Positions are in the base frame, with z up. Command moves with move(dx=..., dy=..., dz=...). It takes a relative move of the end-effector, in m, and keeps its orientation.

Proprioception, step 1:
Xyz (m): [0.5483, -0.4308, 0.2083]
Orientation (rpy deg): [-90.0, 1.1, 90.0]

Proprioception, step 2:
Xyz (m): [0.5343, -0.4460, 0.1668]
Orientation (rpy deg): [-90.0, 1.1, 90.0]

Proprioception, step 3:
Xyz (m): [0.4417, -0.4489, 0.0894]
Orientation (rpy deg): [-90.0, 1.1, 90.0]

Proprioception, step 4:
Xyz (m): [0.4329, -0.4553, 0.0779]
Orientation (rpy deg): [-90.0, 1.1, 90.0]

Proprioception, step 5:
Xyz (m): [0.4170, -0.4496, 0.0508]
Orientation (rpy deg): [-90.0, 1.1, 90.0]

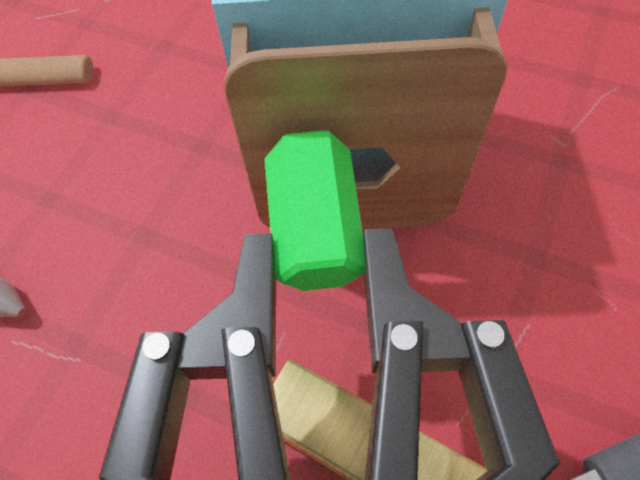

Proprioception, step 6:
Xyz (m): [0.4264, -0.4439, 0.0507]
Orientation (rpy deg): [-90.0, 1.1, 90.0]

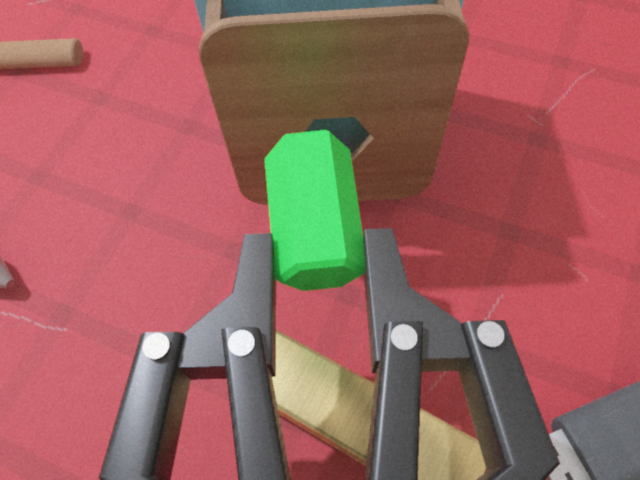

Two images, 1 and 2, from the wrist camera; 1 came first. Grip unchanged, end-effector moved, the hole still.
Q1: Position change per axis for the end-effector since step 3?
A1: [-0.0153, 0.0050, -0.0387]
